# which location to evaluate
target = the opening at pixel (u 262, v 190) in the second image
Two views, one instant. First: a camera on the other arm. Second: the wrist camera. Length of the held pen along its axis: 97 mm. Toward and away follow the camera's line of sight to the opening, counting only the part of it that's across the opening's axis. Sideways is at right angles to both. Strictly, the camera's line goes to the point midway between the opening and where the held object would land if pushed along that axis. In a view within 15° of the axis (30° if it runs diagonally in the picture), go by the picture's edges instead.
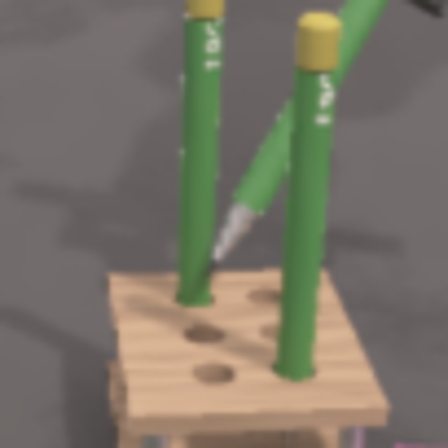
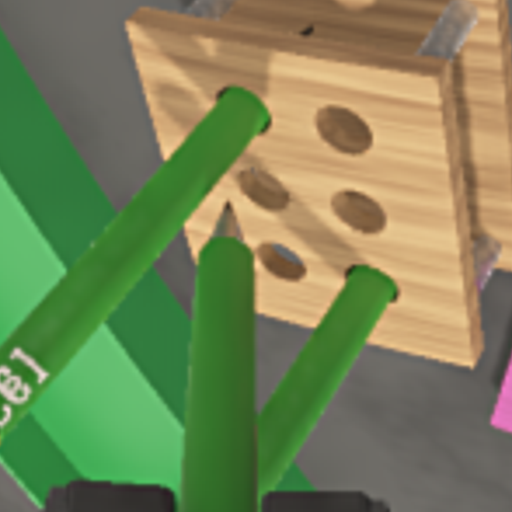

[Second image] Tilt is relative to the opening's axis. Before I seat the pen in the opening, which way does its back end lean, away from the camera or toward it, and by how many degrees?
Toward the camera, by 31.6 degrees.

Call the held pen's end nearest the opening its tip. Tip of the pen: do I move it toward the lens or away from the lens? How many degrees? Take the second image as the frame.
Toward the lens, 31.6°

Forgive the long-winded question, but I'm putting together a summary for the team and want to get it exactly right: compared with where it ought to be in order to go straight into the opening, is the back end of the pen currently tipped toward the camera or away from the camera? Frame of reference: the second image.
Toward

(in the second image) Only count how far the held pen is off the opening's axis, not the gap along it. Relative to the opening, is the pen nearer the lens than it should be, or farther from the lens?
Nearer

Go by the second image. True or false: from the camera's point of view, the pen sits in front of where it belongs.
True

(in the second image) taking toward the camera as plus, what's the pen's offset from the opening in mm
+6 mm

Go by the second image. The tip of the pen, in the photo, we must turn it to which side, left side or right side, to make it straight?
right

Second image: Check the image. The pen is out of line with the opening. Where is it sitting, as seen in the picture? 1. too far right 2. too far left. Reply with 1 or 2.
2

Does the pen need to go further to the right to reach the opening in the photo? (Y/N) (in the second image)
Y

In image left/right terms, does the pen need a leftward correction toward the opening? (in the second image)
No
